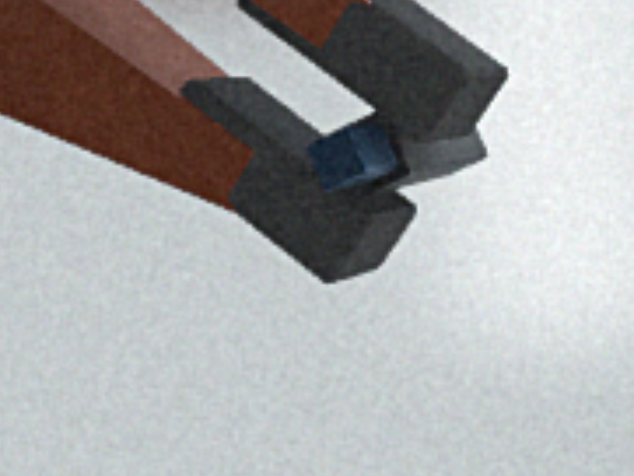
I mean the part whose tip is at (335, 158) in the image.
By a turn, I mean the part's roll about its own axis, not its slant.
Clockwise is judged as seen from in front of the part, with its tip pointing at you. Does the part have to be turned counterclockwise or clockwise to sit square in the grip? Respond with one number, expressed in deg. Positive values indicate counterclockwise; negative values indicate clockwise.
30
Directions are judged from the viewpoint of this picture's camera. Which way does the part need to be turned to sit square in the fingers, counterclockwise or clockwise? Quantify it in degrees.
30° counterclockwise
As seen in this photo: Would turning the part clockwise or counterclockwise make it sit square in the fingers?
counterclockwise
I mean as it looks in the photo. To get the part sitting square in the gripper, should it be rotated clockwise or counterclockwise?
counterclockwise
